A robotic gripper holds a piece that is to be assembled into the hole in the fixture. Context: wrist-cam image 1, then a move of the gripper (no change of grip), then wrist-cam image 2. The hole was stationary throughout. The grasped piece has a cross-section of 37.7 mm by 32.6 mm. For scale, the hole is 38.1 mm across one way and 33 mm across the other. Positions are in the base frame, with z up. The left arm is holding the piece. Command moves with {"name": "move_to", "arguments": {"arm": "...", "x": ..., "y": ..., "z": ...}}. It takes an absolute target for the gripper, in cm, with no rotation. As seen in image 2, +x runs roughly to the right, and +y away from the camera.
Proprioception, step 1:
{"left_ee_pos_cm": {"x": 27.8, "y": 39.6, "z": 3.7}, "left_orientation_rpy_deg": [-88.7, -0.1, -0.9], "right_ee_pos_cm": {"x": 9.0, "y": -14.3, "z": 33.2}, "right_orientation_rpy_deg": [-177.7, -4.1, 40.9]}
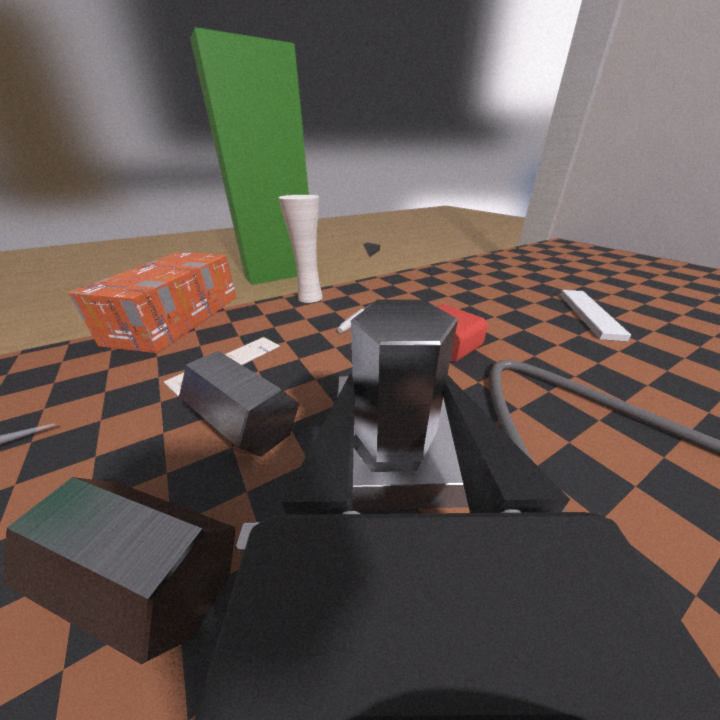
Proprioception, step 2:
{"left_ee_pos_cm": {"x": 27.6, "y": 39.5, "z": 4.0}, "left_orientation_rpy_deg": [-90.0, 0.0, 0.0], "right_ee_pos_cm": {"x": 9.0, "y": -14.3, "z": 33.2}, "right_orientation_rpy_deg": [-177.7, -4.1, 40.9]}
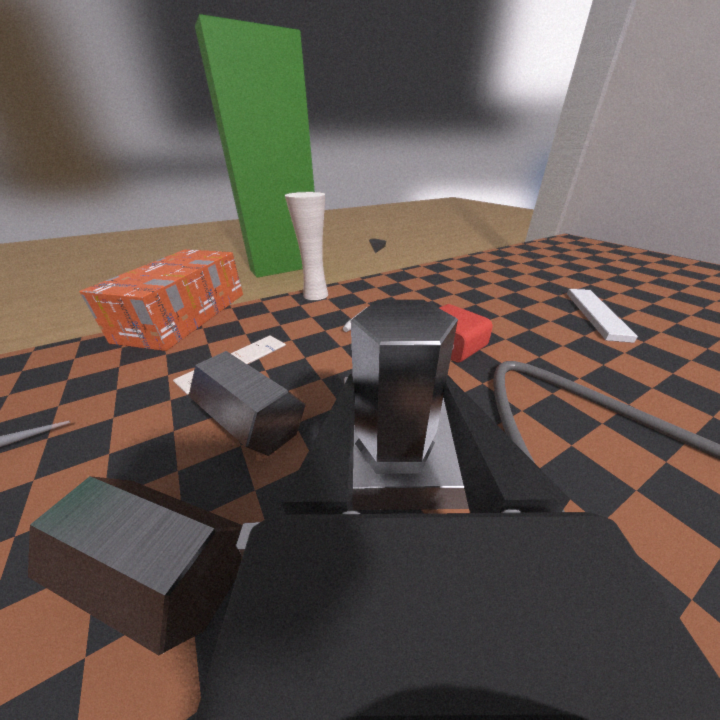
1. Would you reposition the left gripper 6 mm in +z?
{"name": "move_to", "arguments": {"arm": "left", "x": 27.6, "y": 39.5, "z": 4.6}}
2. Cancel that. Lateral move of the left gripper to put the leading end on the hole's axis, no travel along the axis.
{"name": "move_to", "arguments": {"arm": "left", "x": 27.6, "y": 39.5, "z": 4.0}}
